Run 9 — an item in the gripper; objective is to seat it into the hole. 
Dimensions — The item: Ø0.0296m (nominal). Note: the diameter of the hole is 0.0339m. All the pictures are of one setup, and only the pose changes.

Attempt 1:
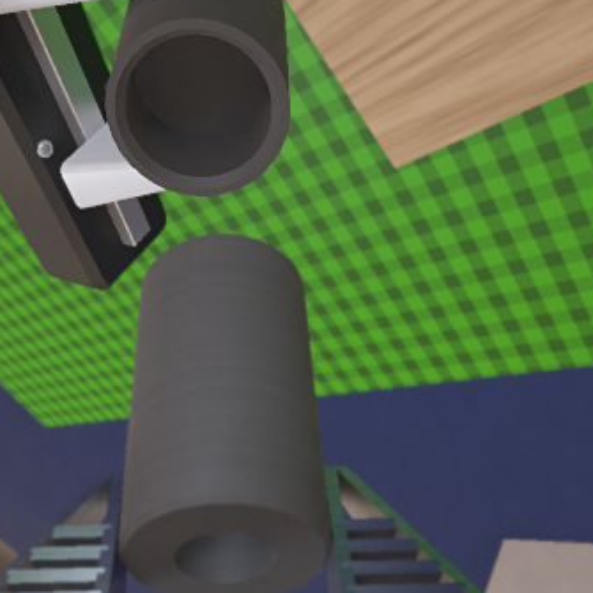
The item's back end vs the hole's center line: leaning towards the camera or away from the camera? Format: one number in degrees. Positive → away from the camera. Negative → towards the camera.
1
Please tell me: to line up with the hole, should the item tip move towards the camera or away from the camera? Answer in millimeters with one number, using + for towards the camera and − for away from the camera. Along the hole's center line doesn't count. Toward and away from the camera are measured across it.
1.3
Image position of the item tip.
(222, 301)
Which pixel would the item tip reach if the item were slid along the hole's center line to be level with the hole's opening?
(230, 123)
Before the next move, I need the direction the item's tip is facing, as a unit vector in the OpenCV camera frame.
[-0.02, -0.79, 0.62]

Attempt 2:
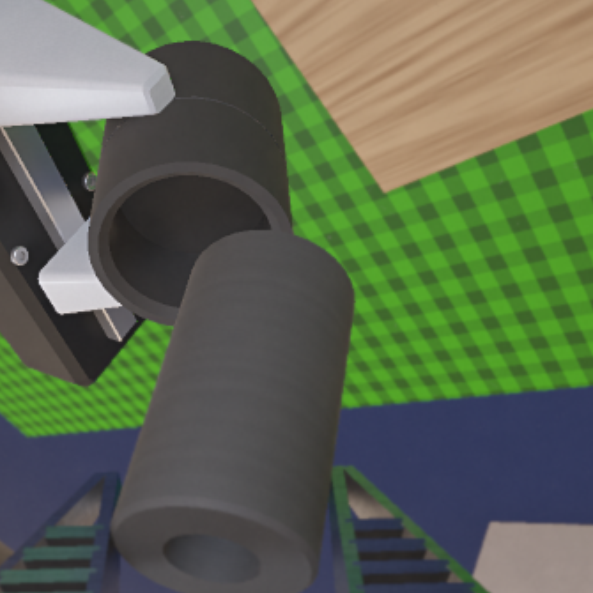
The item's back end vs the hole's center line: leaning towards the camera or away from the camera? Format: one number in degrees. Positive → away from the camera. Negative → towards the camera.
2
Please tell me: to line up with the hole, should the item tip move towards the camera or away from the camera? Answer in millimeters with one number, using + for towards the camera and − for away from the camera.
-8.8
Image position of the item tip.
(271, 297)
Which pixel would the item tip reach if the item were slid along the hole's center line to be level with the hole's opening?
(266, 216)
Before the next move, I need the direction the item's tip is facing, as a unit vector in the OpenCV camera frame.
[0.18, -0.80, 0.57]

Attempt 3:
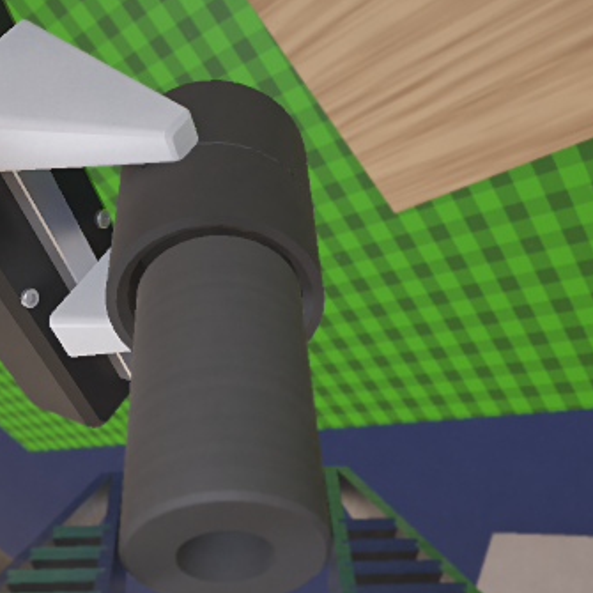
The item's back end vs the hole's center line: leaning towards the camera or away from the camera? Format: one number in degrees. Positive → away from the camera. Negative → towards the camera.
-1
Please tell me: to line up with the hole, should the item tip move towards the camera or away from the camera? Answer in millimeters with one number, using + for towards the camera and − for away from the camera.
-7.1
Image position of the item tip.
(219, 303)
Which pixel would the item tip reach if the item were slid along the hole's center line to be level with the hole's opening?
(219, 278)
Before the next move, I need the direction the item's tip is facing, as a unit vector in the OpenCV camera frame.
[-0.03, -0.78, 0.63]

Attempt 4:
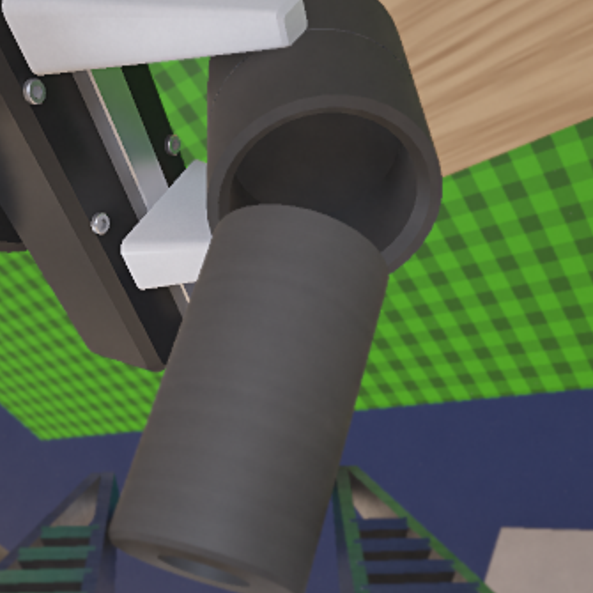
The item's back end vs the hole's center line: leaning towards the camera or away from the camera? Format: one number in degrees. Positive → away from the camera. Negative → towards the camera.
17
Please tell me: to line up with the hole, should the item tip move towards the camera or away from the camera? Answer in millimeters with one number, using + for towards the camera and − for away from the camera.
-3.0
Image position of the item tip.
(299, 262)
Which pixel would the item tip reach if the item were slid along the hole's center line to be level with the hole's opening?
(292, 198)
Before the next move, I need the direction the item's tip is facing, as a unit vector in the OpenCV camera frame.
[0.29, -0.91, 0.29]

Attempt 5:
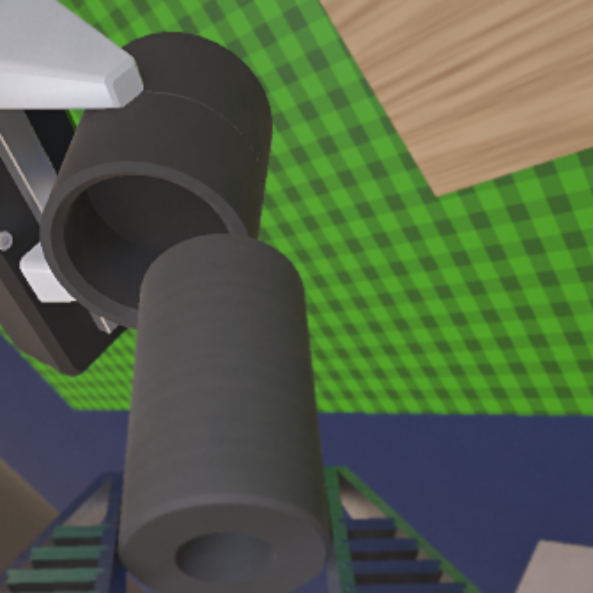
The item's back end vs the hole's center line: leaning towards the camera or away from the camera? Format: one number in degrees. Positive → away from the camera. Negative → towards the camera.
-3
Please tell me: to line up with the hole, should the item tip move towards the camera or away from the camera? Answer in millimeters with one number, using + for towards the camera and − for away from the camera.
-6.9
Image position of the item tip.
(222, 301)
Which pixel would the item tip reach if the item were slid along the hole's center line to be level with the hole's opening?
(231, 248)
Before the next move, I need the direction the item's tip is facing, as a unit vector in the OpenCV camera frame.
[-0.02, -0.79, 0.62]

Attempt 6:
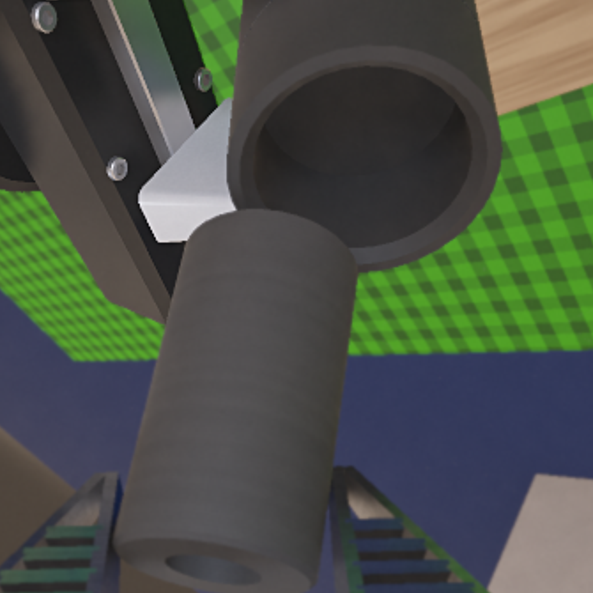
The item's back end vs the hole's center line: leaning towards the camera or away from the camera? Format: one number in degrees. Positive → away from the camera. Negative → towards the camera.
8
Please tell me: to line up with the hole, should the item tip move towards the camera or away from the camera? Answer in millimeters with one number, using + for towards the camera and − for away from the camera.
14.0
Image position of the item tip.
(270, 269)
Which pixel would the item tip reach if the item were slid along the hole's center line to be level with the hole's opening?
(271, 244)
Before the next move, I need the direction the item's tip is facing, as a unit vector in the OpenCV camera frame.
[0.17, -0.90, 0.40]

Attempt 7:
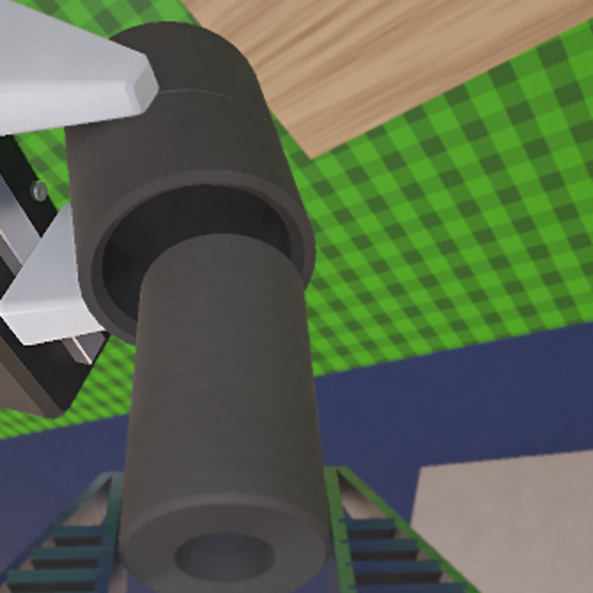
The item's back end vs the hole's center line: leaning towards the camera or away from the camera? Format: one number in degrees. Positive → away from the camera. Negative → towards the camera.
-4
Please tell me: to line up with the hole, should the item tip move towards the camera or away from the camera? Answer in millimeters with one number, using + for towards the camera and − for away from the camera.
5.3
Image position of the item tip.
(222, 301)
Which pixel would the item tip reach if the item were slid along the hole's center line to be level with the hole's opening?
(220, 291)
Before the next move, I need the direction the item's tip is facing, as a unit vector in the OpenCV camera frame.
[-0.02, -0.79, 0.62]
